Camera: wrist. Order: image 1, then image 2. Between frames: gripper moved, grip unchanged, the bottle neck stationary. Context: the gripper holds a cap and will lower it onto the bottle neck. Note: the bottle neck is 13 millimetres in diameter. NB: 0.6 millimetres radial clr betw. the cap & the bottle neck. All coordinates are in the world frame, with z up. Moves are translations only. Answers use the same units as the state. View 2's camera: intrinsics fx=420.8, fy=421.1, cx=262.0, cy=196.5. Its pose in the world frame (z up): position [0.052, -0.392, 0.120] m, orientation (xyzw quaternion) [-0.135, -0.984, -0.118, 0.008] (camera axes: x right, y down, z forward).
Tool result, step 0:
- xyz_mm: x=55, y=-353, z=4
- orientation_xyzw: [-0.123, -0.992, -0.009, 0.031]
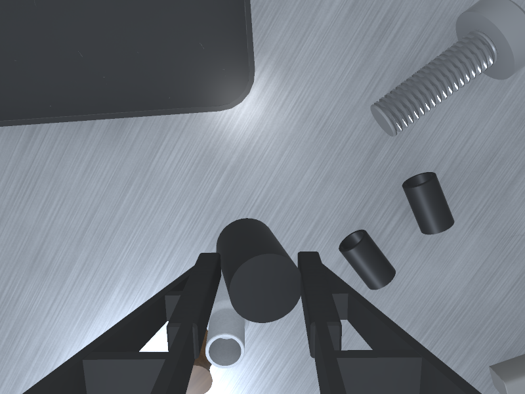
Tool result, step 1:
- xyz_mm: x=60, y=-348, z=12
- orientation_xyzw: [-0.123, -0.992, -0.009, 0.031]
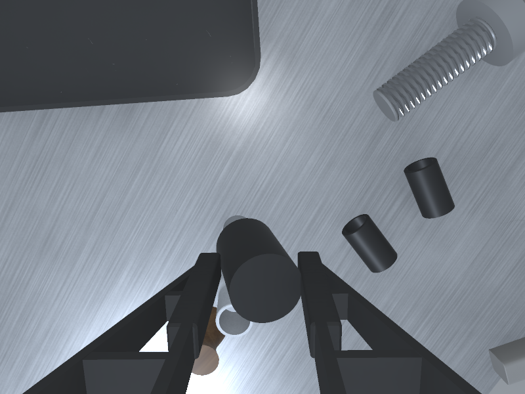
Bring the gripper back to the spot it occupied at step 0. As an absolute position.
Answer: x=55, y=-353, z=4
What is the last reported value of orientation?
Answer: [-0.123, -0.992, -0.009, 0.031]
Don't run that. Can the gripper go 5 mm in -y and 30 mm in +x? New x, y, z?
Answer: x=90, y=-353, z=12
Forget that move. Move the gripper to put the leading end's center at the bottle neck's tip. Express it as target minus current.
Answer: x=12, y=28, z=-9
